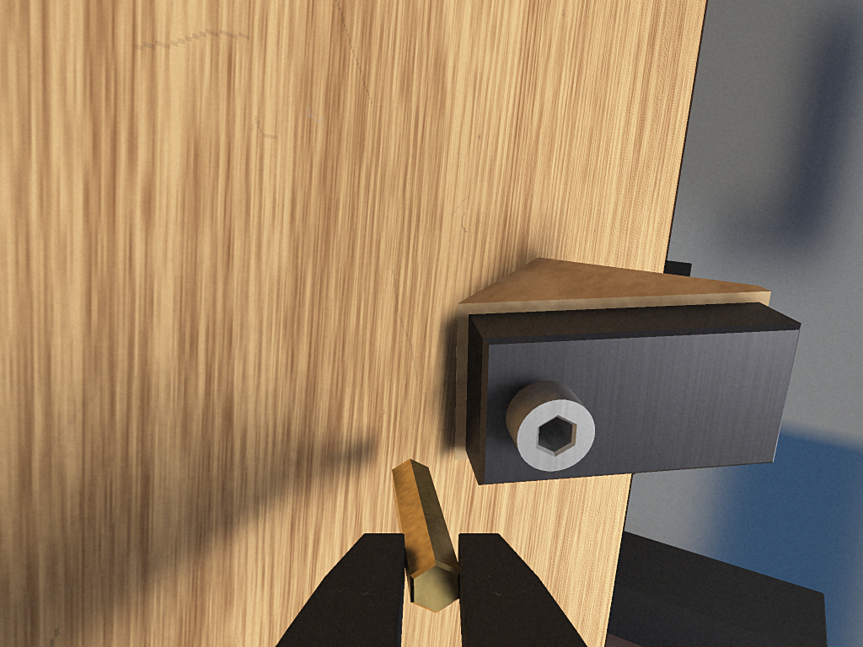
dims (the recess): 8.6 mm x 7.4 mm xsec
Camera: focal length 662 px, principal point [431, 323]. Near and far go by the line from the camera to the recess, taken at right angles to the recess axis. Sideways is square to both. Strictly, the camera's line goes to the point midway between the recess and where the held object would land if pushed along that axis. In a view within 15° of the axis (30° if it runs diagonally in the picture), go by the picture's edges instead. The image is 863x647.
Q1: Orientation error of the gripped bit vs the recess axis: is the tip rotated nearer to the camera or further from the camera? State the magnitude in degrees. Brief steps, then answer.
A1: Tip at [410, 477]
30 mm back along its center line: [429, 559]
If it were straight, that would be at [431, 587]
The difference has a component of 25.3 px nearer to the camera
At about 5.47 px/mm, that's 25.3 / 5.47 = 4.6 mm
Its rear end leans asin(4.6 / 30) = 9° that way, so its tip points further from the camera
=> further, 9°
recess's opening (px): [556, 436]
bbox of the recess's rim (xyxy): [539, 419, 573, 452]
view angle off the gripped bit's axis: 24°
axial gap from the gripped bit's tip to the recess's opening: 11.5 mm
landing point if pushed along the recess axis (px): [404, 447]
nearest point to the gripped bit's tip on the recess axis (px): [574, 464]
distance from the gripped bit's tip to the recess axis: 32.6 mm
